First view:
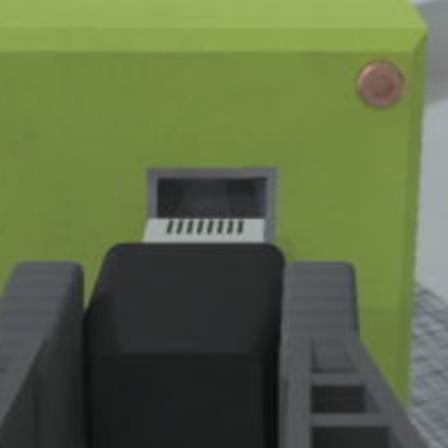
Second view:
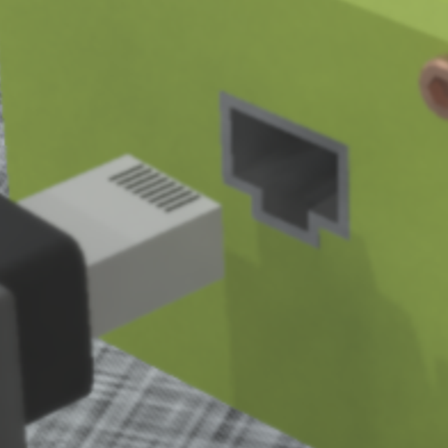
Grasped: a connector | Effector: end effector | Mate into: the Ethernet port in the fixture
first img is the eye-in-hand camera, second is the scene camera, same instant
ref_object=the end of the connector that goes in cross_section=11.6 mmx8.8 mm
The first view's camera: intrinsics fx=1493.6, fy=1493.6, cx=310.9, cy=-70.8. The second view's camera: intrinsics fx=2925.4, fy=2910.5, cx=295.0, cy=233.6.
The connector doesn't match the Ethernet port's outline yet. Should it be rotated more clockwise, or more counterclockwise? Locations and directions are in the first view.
It should be rotated more clockwise.
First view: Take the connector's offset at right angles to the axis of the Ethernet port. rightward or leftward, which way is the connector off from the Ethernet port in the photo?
leftward
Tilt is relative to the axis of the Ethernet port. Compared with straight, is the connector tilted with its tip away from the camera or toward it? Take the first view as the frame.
It's tilted with its tip away from the camera.
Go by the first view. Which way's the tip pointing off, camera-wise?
Away from the camera.
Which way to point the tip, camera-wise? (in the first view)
Toward the camera.
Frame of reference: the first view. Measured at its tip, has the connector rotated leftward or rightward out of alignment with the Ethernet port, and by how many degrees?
Rightward, 7°
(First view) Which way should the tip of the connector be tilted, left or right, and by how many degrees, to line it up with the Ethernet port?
Left, 7 degrees
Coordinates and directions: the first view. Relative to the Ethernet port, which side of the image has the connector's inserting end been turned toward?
Right
